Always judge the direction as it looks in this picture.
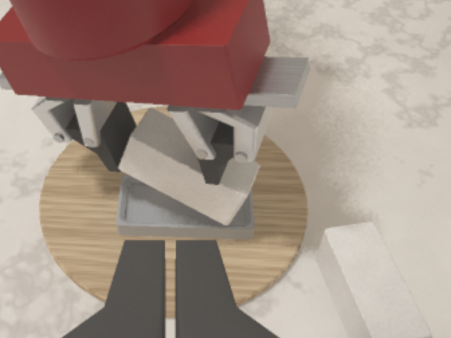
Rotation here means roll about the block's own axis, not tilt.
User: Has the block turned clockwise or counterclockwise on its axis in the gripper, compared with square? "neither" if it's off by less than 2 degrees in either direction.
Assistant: counterclockwise
